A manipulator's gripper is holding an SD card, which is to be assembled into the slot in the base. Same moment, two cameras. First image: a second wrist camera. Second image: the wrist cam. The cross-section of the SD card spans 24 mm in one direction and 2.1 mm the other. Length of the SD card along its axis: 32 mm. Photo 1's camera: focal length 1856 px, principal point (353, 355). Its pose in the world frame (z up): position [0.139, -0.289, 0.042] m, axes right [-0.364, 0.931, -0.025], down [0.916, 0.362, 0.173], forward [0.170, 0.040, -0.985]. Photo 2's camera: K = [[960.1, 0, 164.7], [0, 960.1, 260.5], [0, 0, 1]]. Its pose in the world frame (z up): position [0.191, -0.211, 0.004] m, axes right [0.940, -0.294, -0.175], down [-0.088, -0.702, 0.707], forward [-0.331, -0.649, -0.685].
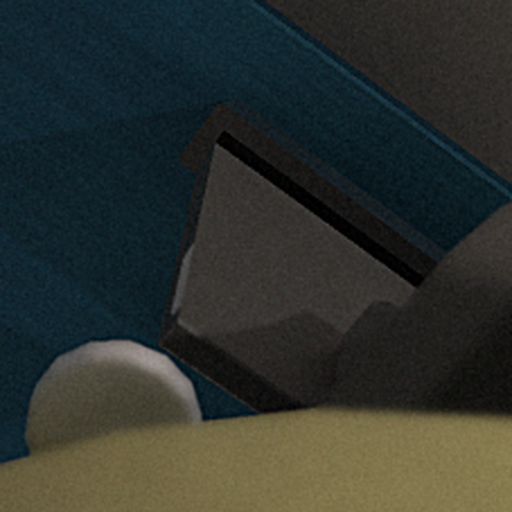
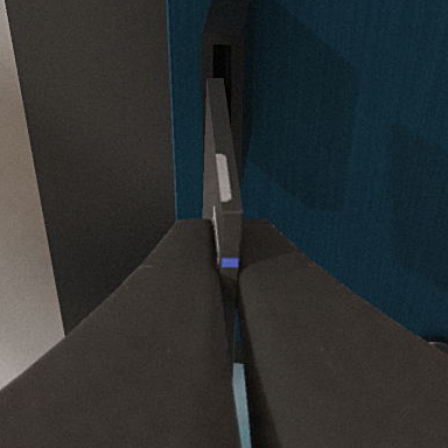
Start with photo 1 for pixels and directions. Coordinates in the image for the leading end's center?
(337, 246)
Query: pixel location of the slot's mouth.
(339, 234)
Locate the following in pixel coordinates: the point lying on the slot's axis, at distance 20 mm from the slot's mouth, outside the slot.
(330, 266)
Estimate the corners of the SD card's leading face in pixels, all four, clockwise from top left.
(215, 141), (470, 326), (453, 346), (198, 163)
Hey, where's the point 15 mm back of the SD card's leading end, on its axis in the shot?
(335, 328)
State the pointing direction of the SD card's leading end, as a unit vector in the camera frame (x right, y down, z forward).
[0.00, -0.42, 0.91]
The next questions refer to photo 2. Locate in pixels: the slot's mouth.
(222, 118)
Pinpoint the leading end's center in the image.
(211, 159)
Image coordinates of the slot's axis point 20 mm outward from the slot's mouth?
(201, 213)
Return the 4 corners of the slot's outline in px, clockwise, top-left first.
(212, 44), (231, 45), (230, 184), (213, 183)
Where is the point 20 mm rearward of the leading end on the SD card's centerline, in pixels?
(221, 242)
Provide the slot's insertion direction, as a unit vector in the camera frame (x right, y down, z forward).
[0.18, -0.71, 0.68]
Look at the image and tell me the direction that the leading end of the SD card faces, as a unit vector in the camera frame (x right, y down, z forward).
[-0.01, -0.58, 0.81]
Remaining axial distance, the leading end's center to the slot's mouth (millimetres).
9.2 mm
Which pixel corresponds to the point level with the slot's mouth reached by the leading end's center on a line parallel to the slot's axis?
(221, 118)
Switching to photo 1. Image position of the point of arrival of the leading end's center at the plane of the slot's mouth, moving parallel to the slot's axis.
(341, 233)
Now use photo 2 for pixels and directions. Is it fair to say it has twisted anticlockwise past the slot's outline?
No
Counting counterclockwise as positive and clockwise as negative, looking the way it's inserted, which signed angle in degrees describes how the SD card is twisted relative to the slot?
-2°
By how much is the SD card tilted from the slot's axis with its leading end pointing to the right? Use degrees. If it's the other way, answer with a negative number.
-9
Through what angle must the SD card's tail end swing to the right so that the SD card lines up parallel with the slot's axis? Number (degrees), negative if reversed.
-9
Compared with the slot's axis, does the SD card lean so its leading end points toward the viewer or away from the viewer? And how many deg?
12° away
